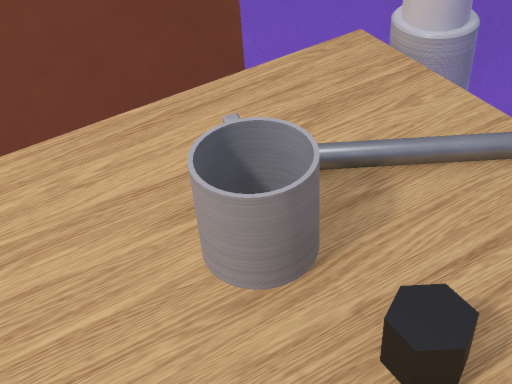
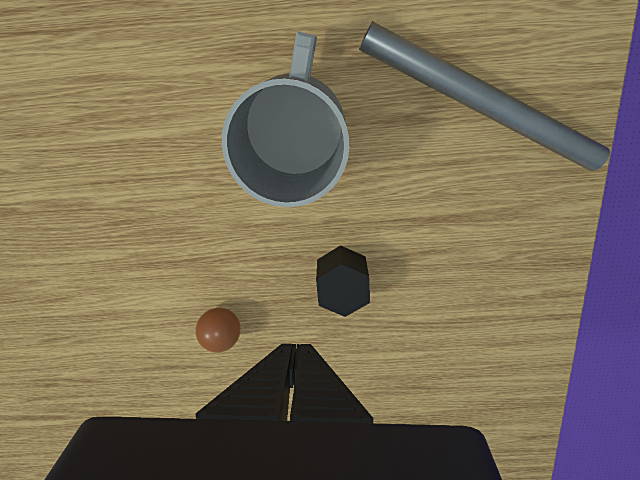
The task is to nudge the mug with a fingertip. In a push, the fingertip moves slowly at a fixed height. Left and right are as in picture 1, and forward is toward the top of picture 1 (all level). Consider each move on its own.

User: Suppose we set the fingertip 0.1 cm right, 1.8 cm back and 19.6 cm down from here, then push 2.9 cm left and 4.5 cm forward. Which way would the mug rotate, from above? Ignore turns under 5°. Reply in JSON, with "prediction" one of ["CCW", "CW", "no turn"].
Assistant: {"prediction": "no turn"}

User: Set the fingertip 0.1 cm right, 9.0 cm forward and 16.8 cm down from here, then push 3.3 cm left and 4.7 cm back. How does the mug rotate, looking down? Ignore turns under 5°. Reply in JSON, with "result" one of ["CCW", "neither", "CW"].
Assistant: {"result": "neither"}

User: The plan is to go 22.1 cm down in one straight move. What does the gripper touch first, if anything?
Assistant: The mug
